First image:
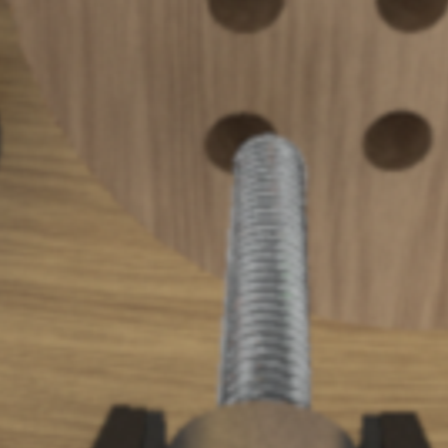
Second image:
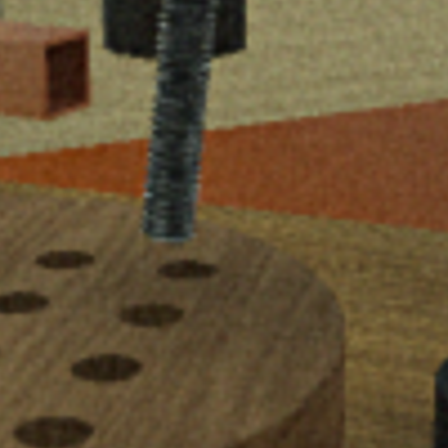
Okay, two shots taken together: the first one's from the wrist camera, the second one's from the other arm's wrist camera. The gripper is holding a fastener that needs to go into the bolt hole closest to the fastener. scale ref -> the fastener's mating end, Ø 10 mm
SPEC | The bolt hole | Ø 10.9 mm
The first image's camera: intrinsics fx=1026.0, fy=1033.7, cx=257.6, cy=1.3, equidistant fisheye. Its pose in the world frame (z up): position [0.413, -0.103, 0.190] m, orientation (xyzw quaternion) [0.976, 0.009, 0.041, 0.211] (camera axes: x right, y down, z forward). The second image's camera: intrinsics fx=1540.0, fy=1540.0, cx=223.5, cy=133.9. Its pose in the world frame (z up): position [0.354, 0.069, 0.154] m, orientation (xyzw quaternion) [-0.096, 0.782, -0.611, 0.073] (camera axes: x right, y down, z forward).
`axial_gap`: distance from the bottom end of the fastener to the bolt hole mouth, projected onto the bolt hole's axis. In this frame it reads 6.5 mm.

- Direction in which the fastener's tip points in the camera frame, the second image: [-0.10, 0.96, 0.26]
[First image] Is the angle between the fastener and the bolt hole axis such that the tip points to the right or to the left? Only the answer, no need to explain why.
Right
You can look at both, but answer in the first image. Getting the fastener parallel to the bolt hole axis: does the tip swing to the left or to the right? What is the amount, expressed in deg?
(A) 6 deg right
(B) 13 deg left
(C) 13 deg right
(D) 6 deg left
D
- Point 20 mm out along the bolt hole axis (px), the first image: (251, 227)
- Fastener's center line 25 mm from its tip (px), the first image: (267, 279)
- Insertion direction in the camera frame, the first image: [-0.08, -0.41, 0.91]
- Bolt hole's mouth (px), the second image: (187, 270)
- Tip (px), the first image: (270, 163)
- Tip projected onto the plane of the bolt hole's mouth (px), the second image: (167, 270)
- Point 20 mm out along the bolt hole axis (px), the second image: (187, 162)
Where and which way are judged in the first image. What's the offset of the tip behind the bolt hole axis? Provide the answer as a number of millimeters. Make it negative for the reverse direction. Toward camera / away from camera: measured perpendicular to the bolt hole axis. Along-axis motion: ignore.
0
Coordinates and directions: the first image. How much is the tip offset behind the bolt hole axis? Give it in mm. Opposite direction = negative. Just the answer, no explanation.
0
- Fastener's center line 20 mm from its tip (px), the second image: (177, 126)
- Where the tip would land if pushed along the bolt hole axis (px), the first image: (266, 138)
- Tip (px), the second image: (166, 235)
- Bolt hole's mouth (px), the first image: (241, 144)
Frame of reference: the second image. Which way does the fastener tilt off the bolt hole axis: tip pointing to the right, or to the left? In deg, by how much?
6 deg left
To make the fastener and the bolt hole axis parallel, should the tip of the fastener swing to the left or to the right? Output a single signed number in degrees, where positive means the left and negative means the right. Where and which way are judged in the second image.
-6
